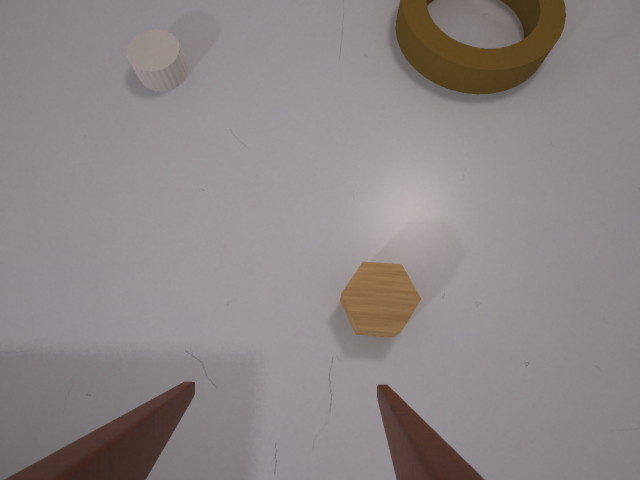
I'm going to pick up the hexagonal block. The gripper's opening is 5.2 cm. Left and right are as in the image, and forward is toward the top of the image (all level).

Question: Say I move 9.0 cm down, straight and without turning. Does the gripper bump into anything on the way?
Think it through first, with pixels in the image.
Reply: Path of the gripper's tip: [285, 389] to [300, 386]
Height above the table: 11.7 cm to 2.7 cm
Nothing is in the way.
Answer: No
